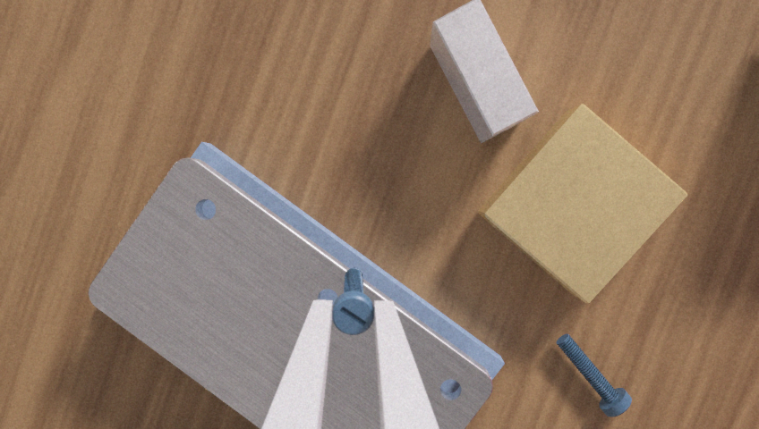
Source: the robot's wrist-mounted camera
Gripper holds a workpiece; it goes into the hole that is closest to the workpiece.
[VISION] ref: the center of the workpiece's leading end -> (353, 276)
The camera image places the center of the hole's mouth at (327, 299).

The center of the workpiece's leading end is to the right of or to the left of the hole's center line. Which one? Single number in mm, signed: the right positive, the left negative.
+9.7

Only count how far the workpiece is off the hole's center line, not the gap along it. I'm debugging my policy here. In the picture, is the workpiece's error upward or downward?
Upward

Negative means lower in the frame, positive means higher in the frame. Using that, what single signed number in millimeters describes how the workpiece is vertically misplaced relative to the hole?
+9.1 mm

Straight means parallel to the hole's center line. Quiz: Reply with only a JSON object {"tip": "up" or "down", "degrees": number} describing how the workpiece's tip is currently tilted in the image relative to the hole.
{"tip": "up", "degrees": 10}

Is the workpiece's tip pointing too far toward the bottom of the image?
No

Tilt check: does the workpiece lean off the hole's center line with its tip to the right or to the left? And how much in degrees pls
5 degrees left

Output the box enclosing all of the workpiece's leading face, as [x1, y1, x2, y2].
[344, 267, 362, 284]

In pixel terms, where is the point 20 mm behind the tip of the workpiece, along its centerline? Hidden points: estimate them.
(353, 298)

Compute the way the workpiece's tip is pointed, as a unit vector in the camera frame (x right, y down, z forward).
[-0.04, -0.22, 0.97]

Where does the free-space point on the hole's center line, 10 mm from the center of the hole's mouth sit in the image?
(323, 305)

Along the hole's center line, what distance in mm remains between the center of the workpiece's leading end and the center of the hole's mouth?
Hard to tell from nearly end-on: probably 4 to 26 mm. A side view would help.

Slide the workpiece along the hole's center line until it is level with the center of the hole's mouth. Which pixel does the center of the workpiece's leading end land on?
(356, 272)

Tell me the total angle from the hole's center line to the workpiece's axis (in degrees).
11
